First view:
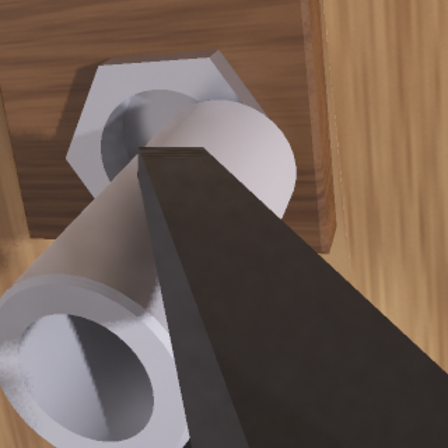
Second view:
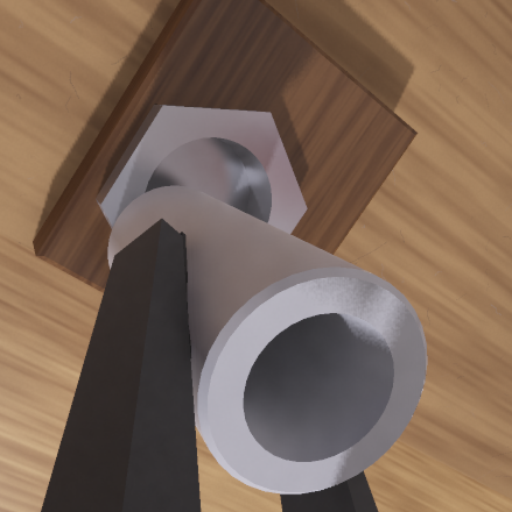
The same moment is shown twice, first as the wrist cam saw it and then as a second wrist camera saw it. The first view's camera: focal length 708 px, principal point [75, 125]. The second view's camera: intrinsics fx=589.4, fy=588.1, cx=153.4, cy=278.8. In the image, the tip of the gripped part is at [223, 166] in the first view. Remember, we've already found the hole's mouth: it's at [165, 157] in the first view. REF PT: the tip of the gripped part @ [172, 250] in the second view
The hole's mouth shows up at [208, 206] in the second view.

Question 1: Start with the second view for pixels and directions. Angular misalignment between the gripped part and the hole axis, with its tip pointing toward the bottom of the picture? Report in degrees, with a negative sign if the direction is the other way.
1
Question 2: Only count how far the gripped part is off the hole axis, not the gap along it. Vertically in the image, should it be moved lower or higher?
Higher
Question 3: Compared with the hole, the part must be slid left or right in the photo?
Right
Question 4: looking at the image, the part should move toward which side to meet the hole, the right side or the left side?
the right side
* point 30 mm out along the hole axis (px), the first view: [123, 202]
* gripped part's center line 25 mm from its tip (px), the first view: [195, 209]
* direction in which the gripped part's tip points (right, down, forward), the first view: [0.43, -0.34, 0.83]
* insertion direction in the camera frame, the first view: [0.43, -0.31, 0.85]
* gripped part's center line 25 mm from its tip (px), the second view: [198, 274]
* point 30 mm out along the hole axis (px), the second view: [251, 231]
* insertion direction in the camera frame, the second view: [-0.24, -0.30, 0.92]
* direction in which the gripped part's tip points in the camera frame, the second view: [-0.22, -0.28, 0.93]
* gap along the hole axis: 0.7 mm
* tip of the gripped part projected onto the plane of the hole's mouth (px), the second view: [171, 249]
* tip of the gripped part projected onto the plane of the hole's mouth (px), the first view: [224, 165]
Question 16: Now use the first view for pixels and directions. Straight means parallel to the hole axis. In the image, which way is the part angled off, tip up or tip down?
Tip up
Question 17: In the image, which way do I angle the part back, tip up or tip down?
Tip down
